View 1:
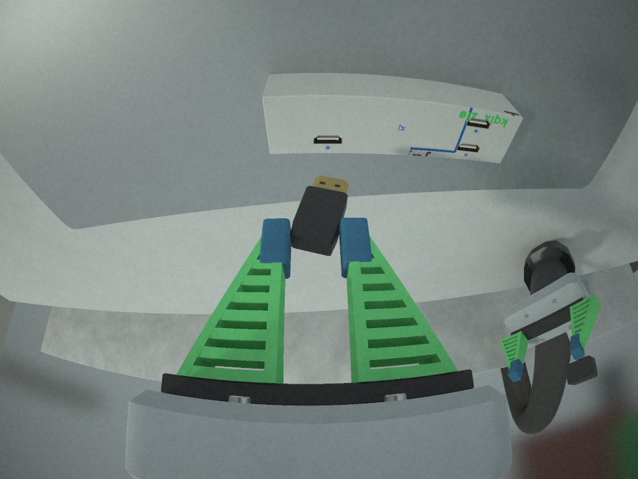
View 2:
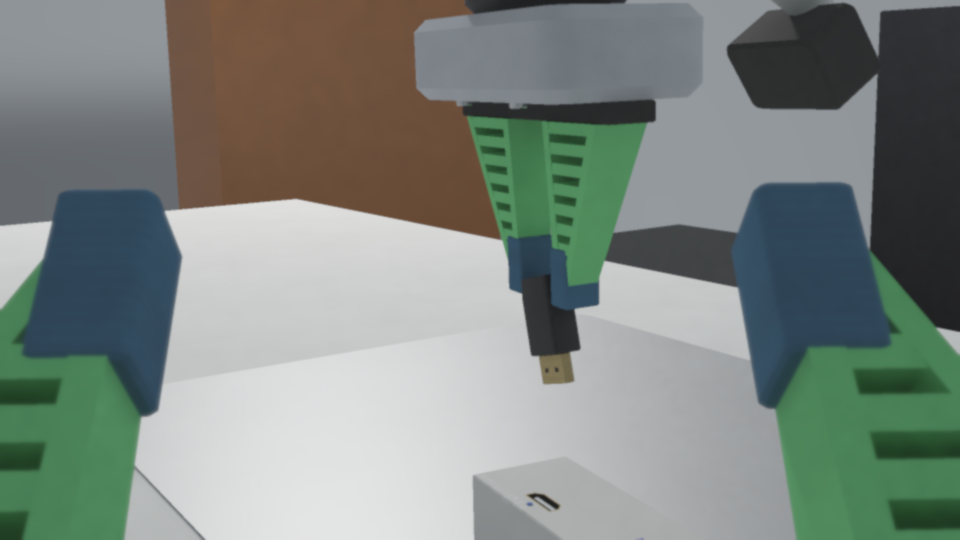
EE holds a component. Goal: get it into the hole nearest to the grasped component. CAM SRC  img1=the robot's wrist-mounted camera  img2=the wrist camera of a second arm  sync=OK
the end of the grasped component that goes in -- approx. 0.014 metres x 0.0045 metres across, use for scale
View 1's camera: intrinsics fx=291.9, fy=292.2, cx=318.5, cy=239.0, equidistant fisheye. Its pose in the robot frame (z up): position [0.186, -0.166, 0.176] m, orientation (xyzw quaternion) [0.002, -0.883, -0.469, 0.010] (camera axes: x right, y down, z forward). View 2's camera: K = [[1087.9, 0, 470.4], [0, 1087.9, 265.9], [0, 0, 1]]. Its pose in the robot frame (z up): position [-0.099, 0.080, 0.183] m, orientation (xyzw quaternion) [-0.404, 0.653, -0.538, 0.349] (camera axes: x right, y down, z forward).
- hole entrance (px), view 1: (327, 139)
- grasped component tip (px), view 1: (332, 181)
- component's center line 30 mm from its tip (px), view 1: (312, 239)
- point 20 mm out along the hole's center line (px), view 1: (329, 164)
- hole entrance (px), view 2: (544, 501)
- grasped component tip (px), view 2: (560, 383)
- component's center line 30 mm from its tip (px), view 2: (545, 285)
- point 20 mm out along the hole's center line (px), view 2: (544, 439)
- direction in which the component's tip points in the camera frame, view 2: [0.15, 0.99, -0.06]
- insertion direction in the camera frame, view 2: [0.02, 0.98, 0.18]
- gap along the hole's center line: 37 mm
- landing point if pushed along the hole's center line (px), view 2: (561, 498)
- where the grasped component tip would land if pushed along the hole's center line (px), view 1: (328, 130)
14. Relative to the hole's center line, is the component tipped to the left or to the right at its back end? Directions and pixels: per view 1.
left
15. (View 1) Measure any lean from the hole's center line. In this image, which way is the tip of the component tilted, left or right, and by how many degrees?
Right, 16 degrees
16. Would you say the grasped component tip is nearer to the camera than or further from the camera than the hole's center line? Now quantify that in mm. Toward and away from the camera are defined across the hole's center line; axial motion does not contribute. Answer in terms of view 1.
nearer, 6 mm
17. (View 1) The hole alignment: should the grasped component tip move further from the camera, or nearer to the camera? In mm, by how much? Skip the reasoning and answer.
further, 6 mm
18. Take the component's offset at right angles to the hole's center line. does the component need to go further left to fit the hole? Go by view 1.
yes
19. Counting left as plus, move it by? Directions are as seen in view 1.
1 mm
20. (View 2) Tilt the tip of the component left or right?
Left
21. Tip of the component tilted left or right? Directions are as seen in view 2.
Right
